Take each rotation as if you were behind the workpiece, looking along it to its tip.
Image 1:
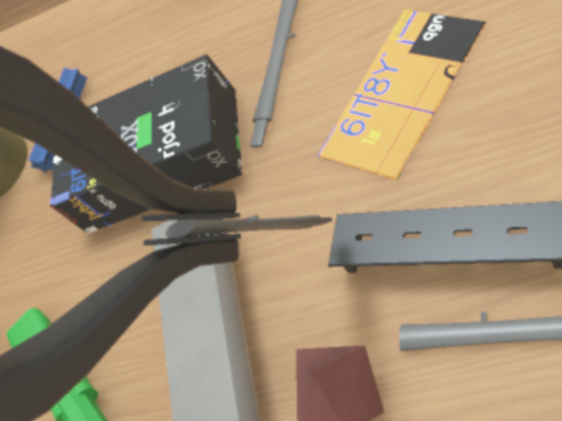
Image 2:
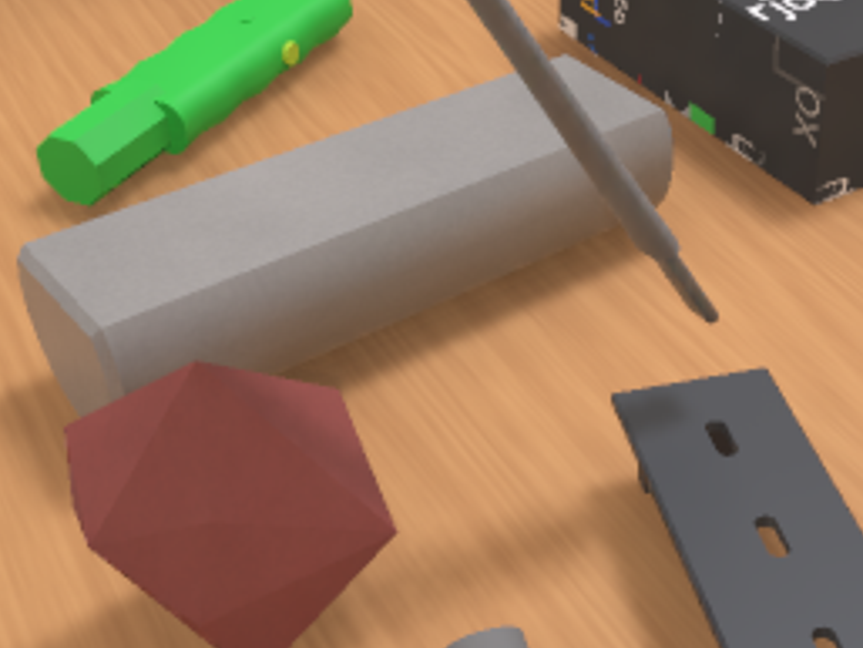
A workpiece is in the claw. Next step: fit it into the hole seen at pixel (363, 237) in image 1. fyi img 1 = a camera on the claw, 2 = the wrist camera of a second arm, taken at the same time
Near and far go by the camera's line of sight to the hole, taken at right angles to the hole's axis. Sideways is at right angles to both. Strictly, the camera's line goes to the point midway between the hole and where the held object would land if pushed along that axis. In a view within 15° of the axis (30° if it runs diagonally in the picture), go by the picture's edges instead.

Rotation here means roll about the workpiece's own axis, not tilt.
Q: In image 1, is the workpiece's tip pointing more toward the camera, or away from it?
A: Away

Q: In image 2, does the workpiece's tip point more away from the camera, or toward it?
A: Away

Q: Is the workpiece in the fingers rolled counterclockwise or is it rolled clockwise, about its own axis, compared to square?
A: Counterclockwise
